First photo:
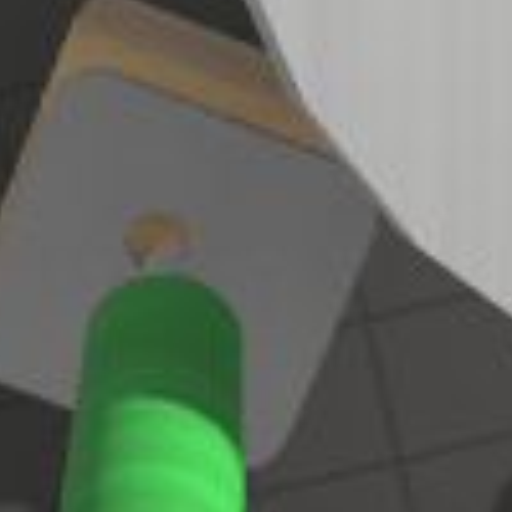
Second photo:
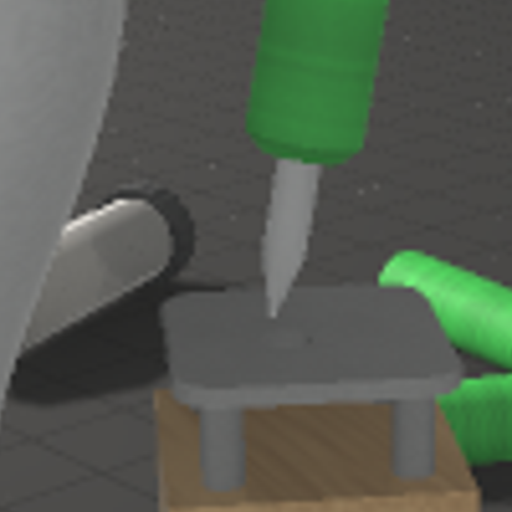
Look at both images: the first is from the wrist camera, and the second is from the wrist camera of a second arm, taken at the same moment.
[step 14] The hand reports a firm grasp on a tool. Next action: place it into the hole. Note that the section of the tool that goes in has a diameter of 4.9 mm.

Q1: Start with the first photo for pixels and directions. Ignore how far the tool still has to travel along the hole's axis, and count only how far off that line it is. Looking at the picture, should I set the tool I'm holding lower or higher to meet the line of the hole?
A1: lower
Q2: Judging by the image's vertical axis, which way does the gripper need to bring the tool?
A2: Down
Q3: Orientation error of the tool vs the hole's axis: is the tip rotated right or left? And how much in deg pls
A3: 0 degrees
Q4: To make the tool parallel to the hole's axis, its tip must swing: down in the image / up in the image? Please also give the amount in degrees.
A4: down, 12 degrees
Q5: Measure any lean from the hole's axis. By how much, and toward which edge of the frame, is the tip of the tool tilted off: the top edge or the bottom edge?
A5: 12° toward the top edge
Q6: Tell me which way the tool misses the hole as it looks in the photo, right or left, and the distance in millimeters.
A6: Right, 1.4 millimeters
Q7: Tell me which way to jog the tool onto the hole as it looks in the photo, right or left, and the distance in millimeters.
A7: Left, 1.4 millimeters
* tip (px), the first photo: [171, 239]
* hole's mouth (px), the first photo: [158, 242]
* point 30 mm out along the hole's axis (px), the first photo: [141, 326]
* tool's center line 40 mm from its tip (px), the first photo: [155, 457]
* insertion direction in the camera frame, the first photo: [0.01, -0.29, 0.96]
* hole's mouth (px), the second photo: [285, 339]
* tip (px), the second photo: [272, 316]
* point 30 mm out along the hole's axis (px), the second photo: [281, 87]
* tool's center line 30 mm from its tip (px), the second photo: [316, 62]
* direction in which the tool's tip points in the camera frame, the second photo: [-0.19, 0.95, 0.24]
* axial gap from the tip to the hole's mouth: 2.6 mm
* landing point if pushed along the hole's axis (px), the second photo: [273, 337]
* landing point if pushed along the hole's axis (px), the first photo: [172, 233]
